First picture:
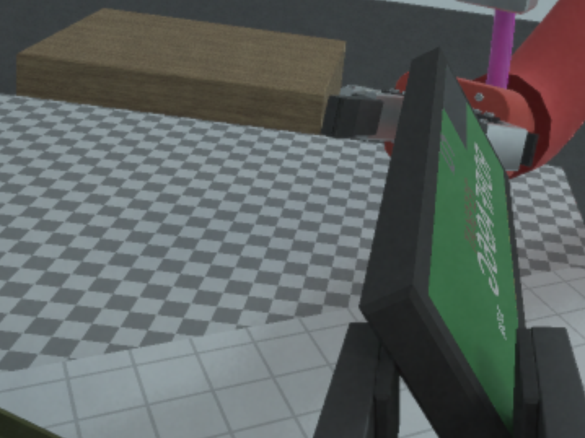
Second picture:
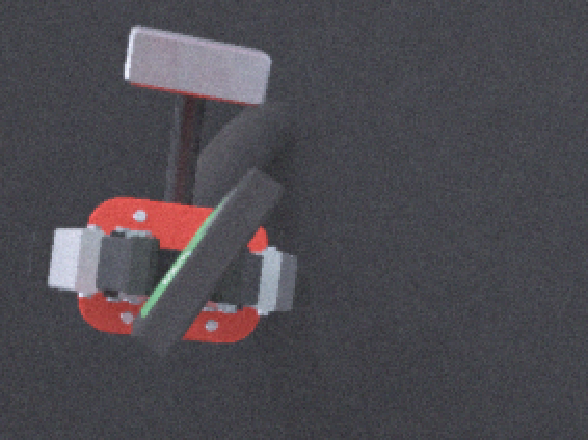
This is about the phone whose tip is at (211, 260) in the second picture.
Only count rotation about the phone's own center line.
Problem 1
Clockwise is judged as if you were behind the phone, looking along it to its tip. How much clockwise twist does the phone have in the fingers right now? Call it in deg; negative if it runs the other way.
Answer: -27

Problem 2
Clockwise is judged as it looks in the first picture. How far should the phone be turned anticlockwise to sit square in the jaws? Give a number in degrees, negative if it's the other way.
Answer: -27

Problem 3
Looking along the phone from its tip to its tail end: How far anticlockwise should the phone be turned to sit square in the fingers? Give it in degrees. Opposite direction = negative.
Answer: 27

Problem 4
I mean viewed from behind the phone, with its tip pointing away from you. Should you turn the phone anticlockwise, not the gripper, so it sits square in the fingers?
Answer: No
